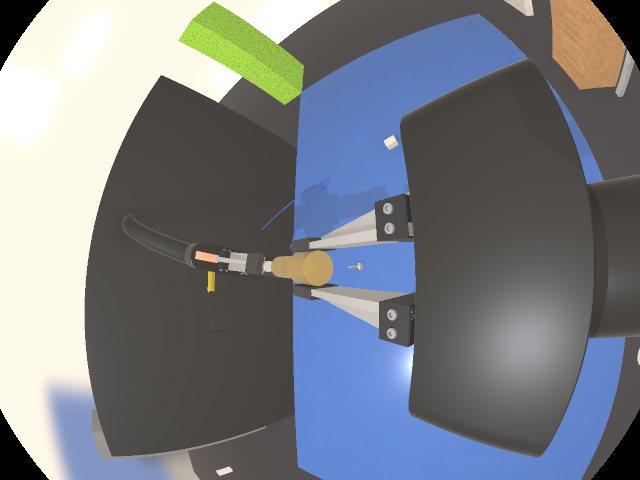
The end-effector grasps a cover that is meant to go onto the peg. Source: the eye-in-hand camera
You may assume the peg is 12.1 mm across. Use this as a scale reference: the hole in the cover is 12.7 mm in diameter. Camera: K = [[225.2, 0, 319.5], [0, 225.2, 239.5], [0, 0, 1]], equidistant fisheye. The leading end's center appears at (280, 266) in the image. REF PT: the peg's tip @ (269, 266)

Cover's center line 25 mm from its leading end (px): (291, 267)
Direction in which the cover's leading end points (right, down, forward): [-0.53, 0.09, 0.85]
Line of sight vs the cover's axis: 21.7 deg

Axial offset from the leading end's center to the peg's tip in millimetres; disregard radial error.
Hard to tell from this far: roughly 7 to 32 mm. A closer look would help.
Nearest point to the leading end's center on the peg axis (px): (277, 266)
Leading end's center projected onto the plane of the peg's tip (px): (271, 266)
